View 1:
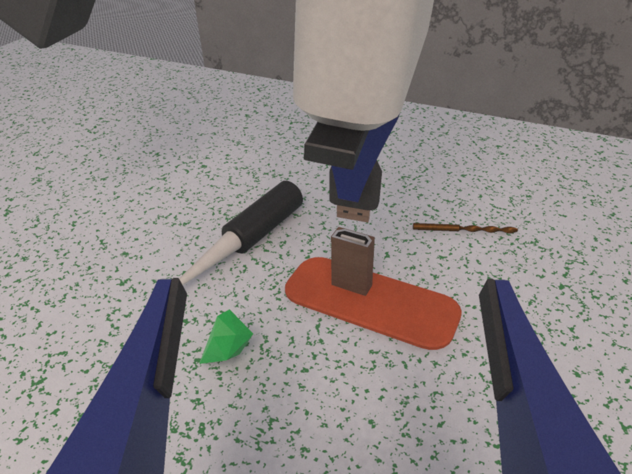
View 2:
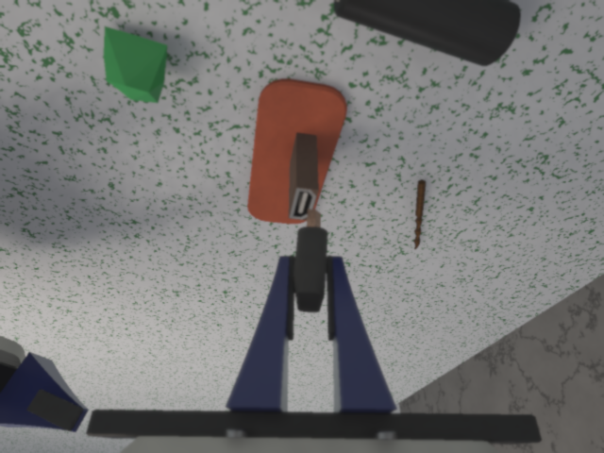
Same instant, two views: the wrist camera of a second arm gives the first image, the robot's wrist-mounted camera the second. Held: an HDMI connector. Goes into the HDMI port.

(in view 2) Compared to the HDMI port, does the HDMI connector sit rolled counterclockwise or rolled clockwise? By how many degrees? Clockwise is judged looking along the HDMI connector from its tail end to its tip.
11° counterclockwise

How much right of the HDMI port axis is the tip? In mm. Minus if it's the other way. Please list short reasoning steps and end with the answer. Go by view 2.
Tip at (314, 220), HDMI port at (303, 204)
Gap along the axis ≈ 7.9 mm
Pushed straight in, it lands at (313, 203)
Its miss has a component of 10.9 px right
Scale that way ≈ 2.76 px/mm
Offset = 10.9 / 2.76 = 3.9 mm
Answer: 3.9

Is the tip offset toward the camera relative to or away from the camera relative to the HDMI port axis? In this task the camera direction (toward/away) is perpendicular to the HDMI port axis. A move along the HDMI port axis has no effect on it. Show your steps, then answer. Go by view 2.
View 2: tip at (314, 220), HDMI port at (303, 204)
View 1: tip at (353, 216), HDMI port at (352, 237)
Let g be the gap along the axis, d the offset away from view 2's camera, and s the offset to the right in view 2
s ≈ 4.0 mm
In view 2 it looks 5.6 mm out along the axis: 0.77 g + 0.64 d - 0.01 s = 5.6
In view 1 it looks 0.1 mm across the axis (right is positive): 0.98 d + 0.2 s = 0.1
Solving: g = 7.9 mm, d = -0.7 mm
Answer: toward
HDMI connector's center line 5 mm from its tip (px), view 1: (353, 208)
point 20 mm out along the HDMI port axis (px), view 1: (353, 199)
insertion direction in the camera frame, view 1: [0.02, 0.78, 0.63]
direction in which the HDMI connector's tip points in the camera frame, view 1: [0.01, 0.72, 0.69]
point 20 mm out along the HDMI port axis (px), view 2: (303, 251)
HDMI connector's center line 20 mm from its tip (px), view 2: (310, 271)
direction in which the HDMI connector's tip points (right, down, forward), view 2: [0.08, -0.82, 0.56]
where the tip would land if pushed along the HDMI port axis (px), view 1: (353, 231)

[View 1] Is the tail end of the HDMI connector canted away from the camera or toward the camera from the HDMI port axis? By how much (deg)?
5° toward

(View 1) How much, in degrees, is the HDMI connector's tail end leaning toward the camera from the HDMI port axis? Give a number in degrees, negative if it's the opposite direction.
5
